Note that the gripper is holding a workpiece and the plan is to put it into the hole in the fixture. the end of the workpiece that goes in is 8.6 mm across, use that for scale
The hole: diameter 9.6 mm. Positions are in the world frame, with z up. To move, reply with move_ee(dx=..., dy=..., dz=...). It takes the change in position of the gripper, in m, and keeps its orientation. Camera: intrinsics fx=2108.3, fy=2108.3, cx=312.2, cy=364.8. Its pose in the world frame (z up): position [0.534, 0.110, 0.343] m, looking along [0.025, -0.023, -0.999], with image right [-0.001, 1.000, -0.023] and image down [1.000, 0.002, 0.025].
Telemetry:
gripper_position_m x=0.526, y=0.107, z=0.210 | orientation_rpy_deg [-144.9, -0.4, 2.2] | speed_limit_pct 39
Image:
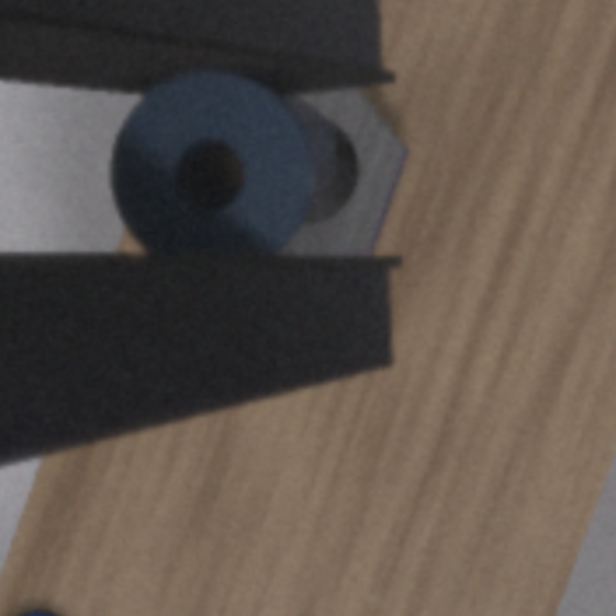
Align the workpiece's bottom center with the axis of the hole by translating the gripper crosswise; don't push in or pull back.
move_ee(dx=-0.001, dy=0.001, dz=0.000)
